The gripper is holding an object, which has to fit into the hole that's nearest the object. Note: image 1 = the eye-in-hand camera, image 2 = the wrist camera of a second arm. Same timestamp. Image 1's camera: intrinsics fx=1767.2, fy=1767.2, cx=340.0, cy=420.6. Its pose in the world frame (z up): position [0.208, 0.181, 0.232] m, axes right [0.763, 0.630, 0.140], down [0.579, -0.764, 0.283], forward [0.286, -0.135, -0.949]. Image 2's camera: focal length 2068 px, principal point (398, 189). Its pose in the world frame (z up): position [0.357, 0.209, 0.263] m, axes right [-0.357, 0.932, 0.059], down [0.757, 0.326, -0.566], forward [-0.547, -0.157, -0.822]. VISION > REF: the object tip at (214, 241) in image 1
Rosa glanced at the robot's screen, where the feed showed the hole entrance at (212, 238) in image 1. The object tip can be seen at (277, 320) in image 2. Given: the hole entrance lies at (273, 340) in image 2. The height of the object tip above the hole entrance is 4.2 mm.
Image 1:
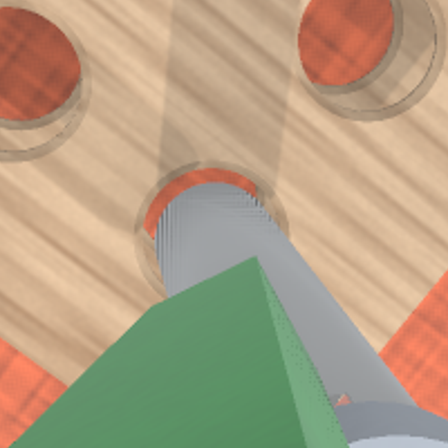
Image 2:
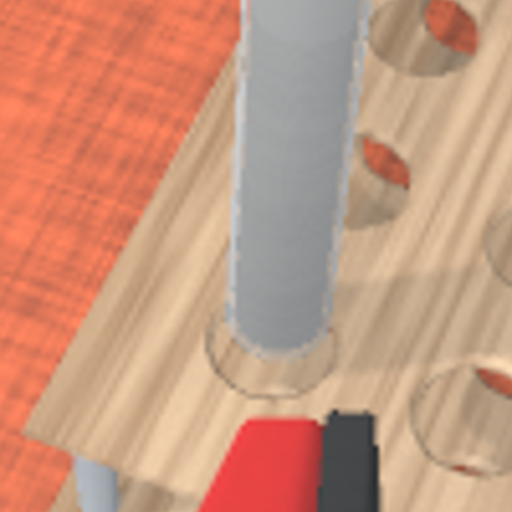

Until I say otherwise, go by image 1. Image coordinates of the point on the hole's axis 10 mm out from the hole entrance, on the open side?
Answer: (219, 256)

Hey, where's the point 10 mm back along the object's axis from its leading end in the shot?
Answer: (222, 256)

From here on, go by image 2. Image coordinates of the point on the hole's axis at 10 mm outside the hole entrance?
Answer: (274, 296)

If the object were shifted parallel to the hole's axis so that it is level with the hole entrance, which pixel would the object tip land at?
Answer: (277, 338)

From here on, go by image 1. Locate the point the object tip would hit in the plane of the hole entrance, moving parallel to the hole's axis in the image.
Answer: (211, 233)

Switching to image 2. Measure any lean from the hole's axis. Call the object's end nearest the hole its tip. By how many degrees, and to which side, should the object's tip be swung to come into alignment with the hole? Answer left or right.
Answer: 2 degrees, right

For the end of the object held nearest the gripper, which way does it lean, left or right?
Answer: right

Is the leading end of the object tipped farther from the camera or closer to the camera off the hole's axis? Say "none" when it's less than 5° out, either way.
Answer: none

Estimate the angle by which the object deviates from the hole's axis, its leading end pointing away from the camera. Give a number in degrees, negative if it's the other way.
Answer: 0

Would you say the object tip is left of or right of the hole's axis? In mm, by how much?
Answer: 0.5 mm right
